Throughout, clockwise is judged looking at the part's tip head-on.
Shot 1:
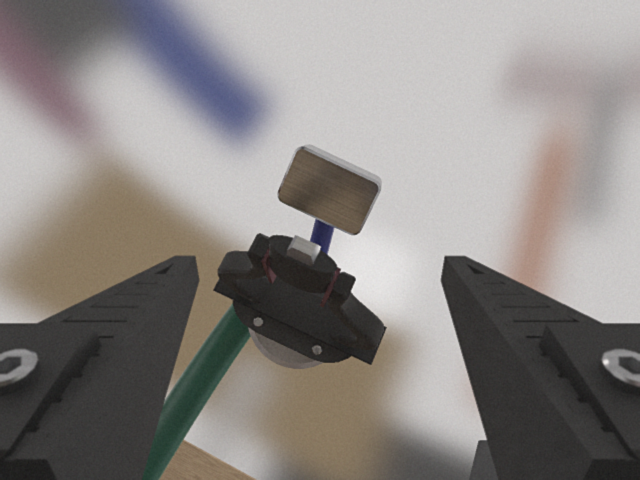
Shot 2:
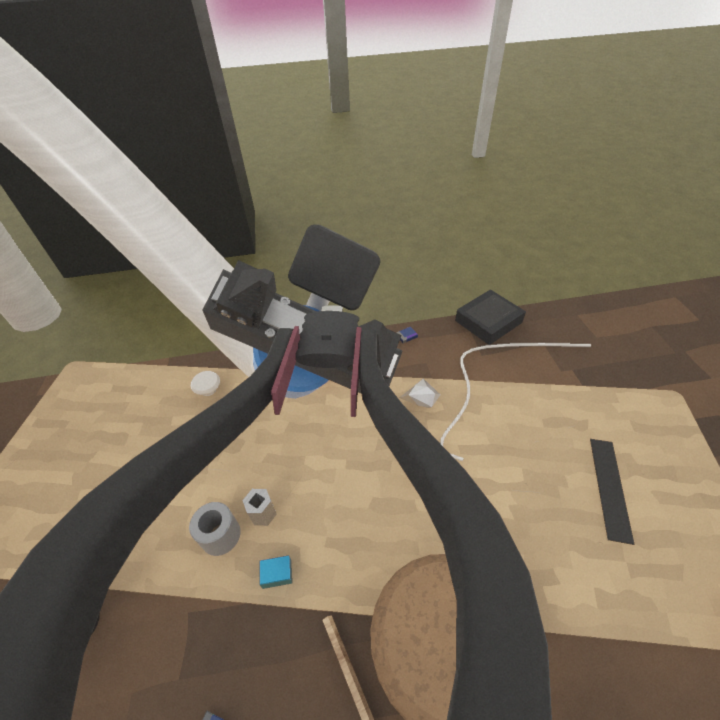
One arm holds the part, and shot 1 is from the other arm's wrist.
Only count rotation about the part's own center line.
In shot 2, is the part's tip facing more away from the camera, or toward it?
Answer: away
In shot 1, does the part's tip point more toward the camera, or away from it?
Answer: toward
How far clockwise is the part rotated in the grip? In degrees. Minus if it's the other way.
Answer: 0.0
